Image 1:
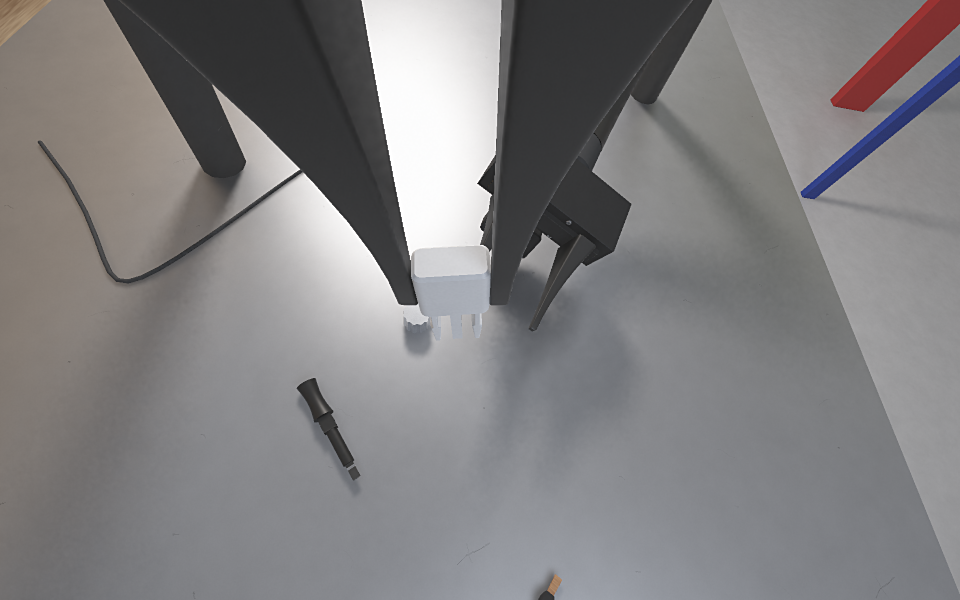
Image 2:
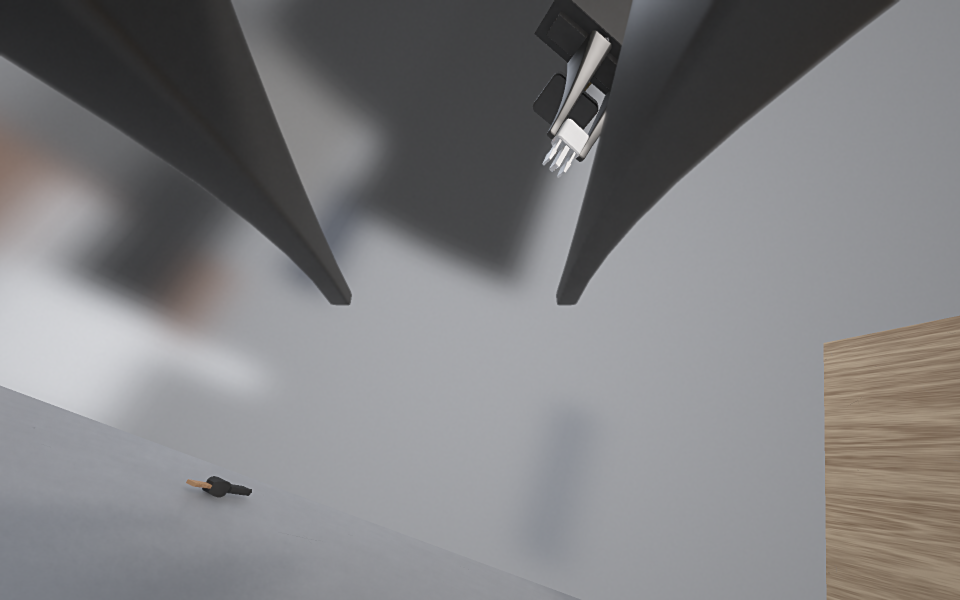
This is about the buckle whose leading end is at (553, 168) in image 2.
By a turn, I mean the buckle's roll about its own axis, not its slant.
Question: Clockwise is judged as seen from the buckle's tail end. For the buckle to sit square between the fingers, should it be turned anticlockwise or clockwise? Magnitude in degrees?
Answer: Clockwise, 4.0°

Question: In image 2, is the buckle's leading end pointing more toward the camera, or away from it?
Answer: Toward

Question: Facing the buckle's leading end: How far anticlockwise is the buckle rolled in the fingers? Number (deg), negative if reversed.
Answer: -4.0

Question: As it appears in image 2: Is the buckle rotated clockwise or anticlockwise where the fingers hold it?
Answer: Clockwise
